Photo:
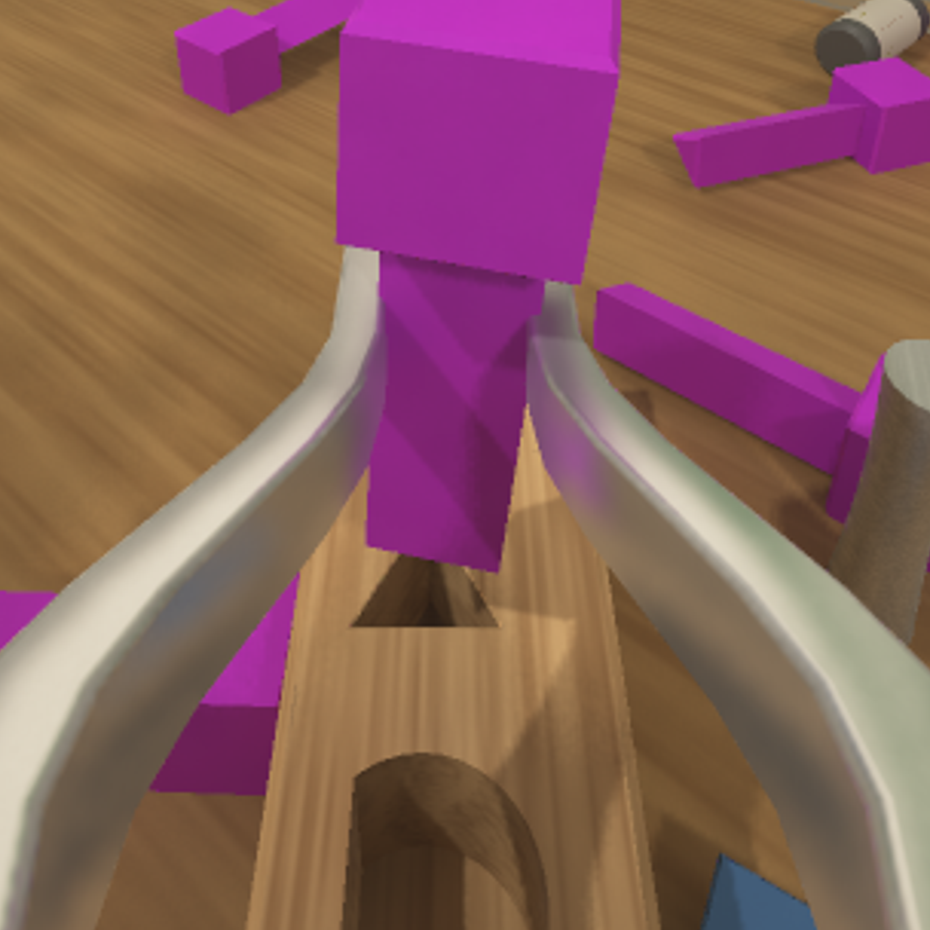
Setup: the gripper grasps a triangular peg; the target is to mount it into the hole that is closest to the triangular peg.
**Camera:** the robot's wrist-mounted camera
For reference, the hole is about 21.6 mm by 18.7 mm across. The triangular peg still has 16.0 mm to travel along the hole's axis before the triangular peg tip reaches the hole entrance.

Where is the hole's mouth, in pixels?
(426, 584)
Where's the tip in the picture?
(437, 529)
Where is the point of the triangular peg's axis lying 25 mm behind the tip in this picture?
(451, 406)
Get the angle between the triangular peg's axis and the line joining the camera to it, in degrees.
34
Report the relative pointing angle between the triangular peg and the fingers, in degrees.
89
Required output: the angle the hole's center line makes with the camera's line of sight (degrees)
33
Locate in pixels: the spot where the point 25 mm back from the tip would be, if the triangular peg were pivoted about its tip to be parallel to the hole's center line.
(436, 402)
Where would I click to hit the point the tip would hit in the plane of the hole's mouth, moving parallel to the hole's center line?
(438, 599)
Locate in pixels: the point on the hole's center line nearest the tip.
(425, 513)
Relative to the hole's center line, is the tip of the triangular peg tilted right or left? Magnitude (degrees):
4° left
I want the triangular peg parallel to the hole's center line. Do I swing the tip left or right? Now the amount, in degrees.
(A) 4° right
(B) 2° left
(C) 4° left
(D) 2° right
A
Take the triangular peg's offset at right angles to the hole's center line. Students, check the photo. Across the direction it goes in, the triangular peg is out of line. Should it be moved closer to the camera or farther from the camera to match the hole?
Farther
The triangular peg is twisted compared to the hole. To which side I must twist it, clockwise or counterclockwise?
Counterclockwise
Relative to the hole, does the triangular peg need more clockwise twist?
No.
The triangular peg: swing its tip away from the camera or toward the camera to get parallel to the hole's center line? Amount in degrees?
1° toward
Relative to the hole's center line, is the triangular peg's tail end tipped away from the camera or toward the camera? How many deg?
1° toward
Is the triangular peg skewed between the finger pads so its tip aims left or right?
left
